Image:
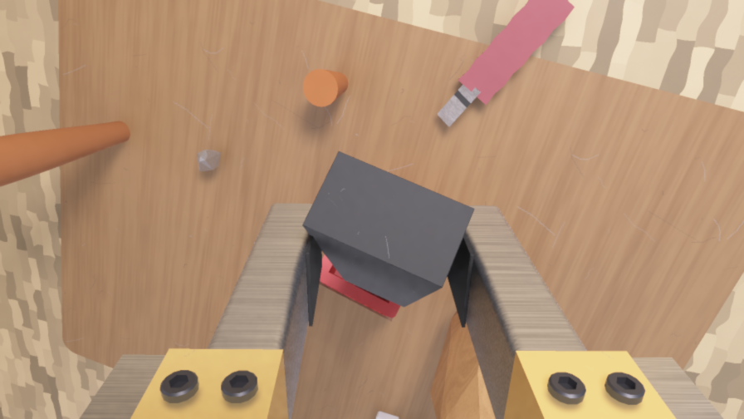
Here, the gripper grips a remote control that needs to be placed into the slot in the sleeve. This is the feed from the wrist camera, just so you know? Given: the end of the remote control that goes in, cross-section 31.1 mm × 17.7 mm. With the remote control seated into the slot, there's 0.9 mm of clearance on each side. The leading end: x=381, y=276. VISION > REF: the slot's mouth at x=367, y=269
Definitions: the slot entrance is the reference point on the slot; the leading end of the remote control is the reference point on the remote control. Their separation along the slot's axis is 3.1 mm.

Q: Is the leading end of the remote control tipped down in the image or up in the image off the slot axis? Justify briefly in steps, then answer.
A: Leading end at x=381, y=276
50 mm back along its center line: x=383, y=264
If it were straight, that would be at x=385, y=274
The difference has a component of 10.0 px up in the image
At about 2.68 px/mm, that's 10.0 / 2.68 = 3.7 mm
Its rear end leans asin(3.7 / 50) = 4° that way, so its leading end points down in the image
Answer: Down
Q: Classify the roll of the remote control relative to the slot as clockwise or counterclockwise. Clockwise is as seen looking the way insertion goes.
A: Counterclockwise
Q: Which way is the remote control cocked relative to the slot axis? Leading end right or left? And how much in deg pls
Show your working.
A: Leading end at x=381, y=276
50 mm back along its center line: x=383, y=264
If it were straight, that would be at x=385, y=274
The difference has a component of 2.4 px left
At about 2.66 px/mm, that's 2.4 / 2.66 = 0.9 mm
Its rear end leans asin(0.9 / 50) = 1° that way, so its leading end points right
Answer: Right, 1 deg
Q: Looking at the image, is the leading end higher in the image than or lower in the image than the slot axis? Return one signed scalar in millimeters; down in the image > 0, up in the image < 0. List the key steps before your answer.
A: Leading end at x=381, y=276, slot at x=367, y=269
Gap along the axis ≈ 3.1 mm
Pushed straight in, it lands at x=381, y=276
Its miss has a component of 7.1 px down in the image
Scale that way ≈ 2.07 px/mm
Offset = 7.1 / 2.07 = 3.4 mm
Answer: 3.4
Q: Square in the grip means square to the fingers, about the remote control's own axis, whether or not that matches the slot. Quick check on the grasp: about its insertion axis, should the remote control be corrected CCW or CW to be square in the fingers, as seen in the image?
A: CCW
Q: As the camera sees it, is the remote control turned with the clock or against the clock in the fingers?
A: with
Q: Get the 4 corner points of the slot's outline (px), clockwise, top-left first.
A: x=346, y=236, x=406, y=267, x=388, y=303, x=328, y=272
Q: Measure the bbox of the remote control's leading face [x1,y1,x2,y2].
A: [344, 246, 418, 307]
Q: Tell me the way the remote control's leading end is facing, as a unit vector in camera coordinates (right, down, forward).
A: [0.01, 0.23, 0.97]
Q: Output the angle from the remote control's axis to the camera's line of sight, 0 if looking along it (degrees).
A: 5 deg
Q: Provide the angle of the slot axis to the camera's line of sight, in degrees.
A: 2 deg
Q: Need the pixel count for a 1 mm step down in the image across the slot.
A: 2.1
